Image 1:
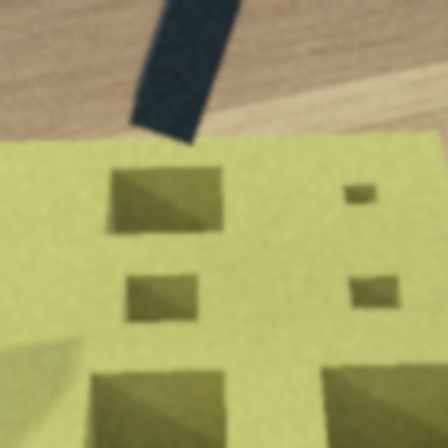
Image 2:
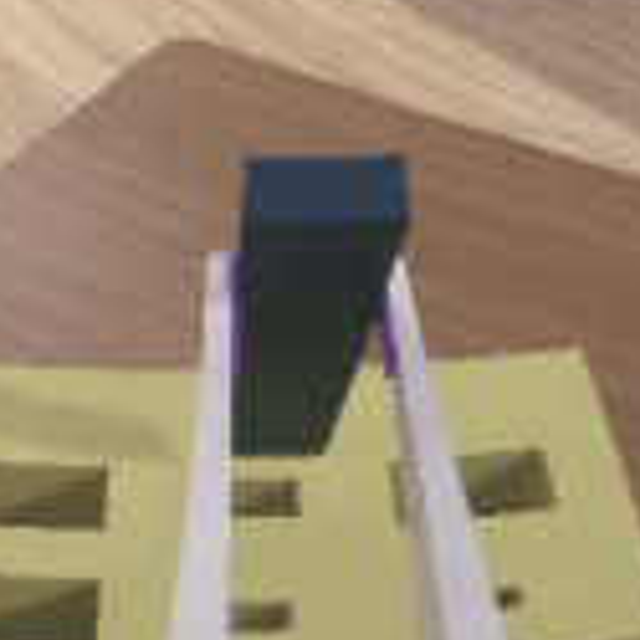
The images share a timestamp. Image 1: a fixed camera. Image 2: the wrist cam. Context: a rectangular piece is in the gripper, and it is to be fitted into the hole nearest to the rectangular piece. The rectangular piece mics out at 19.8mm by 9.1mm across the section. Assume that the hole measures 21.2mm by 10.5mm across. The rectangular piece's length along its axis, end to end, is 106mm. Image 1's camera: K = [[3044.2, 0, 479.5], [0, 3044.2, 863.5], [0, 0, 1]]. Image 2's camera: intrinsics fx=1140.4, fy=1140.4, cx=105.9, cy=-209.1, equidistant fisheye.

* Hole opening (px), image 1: [161, 298]
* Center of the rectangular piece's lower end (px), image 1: [163, 116]
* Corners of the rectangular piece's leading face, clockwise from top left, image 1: [135, 85], [197, 108], [192, 147], [128, 124]
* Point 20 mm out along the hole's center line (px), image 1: [153, 158]
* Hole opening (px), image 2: [250, 498]
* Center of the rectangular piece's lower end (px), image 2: [274, 436]
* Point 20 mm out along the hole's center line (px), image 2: [256, 445]
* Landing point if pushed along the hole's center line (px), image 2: [266, 504]
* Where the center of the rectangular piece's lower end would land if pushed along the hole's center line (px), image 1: [172, 290]
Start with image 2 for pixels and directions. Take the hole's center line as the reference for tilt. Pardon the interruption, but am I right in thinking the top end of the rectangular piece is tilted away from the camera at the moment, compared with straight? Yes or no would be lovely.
No
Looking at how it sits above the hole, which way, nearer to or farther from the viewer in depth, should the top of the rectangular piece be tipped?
Away from the viewer
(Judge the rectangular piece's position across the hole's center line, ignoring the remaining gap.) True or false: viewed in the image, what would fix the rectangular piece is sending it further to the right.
False
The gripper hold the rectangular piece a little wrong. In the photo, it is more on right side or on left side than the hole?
Right side
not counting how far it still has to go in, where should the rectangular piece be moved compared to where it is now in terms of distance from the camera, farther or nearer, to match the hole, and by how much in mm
farther, 1.2 mm
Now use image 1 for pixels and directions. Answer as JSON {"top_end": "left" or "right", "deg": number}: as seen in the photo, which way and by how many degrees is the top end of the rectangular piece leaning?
{"top_end": "right", "deg": 21}
